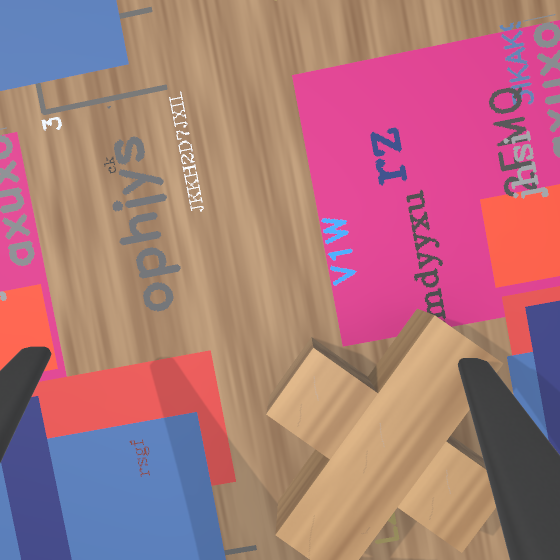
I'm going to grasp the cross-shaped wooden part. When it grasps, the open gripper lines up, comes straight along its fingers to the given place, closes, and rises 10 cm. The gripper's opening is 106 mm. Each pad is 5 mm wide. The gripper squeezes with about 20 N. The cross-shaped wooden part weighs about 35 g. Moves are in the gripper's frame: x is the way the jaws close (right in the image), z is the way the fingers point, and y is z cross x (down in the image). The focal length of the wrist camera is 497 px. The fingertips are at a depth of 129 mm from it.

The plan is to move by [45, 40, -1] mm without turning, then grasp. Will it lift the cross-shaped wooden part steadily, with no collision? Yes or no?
Yes

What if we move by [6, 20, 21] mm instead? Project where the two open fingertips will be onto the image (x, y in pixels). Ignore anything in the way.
[115, 342] and [449, 351]

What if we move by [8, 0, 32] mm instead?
[116, 271] and [462, 278]
